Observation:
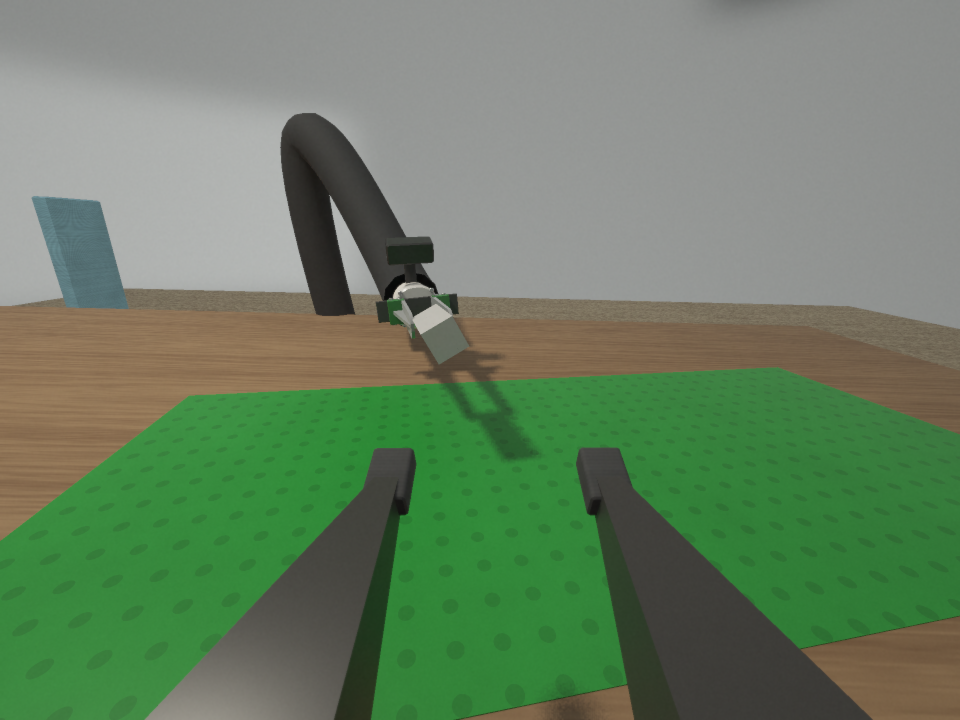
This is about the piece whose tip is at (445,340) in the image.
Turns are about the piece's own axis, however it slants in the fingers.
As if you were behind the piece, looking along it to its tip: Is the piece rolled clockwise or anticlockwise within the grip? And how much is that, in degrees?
24° clockwise
